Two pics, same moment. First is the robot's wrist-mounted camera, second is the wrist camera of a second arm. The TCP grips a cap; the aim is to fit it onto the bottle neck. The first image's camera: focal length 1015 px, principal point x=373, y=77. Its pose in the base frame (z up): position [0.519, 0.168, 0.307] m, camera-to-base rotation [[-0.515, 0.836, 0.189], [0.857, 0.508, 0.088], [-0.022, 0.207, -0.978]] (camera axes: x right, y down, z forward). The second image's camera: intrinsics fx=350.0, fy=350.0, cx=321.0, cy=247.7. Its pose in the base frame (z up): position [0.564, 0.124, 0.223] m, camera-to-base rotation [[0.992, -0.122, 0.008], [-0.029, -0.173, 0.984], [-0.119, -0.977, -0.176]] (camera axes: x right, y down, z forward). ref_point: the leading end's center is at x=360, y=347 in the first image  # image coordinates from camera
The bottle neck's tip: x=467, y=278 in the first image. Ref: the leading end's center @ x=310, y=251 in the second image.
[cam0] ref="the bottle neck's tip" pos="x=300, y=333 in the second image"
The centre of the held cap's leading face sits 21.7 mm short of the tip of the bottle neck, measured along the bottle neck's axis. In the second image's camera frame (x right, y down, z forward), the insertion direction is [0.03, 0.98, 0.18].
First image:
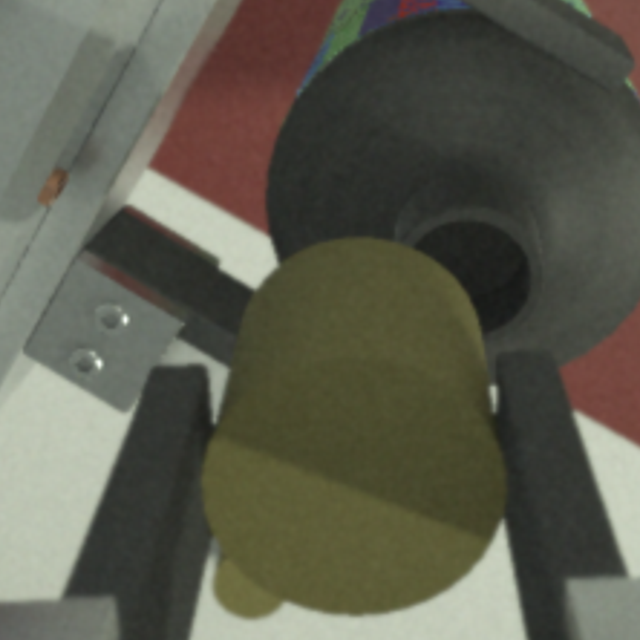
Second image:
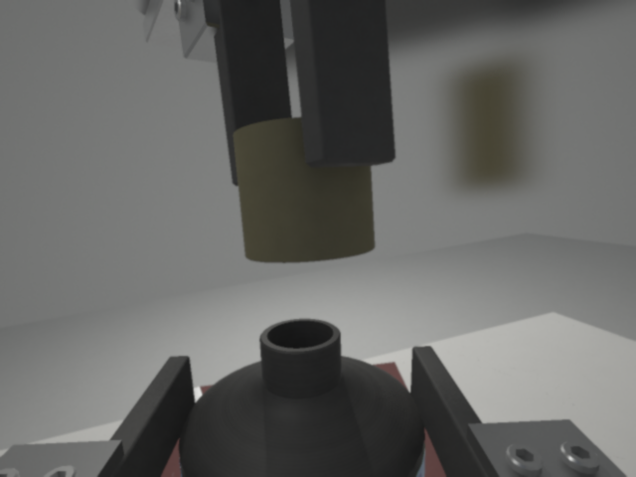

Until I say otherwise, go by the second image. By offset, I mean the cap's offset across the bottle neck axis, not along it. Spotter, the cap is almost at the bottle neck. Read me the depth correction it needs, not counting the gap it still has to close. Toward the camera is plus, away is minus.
-11.3 mm
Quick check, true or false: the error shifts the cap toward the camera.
True
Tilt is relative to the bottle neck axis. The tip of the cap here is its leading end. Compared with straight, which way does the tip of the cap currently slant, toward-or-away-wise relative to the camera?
Toward the camera
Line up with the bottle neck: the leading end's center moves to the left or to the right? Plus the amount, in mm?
2.8 mm left
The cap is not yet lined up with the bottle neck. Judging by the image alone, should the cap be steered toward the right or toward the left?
Toward the left
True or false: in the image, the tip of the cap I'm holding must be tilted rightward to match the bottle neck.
False
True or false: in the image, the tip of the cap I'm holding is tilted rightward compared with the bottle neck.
True
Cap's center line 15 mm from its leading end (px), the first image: x=356, y=438
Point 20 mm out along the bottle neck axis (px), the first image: x=470, y=369
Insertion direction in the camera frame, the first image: [0.07, -0.28, 0.96]
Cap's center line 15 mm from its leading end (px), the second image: x=304, y=172
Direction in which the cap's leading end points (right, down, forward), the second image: [0.07, 0.99, 0.13]
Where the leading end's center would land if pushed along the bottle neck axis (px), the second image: x=314, y=355
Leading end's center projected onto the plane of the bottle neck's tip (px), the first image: x=375, y=252
